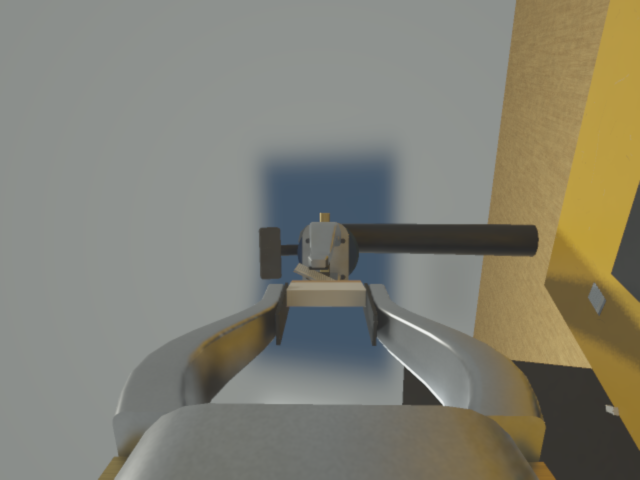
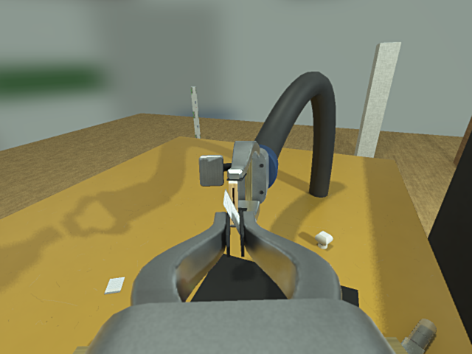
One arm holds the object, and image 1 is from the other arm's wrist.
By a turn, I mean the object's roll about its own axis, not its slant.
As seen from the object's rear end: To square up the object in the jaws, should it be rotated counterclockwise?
no

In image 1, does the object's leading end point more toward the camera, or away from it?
toward

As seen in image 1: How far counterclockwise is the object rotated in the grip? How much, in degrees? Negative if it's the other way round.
-25
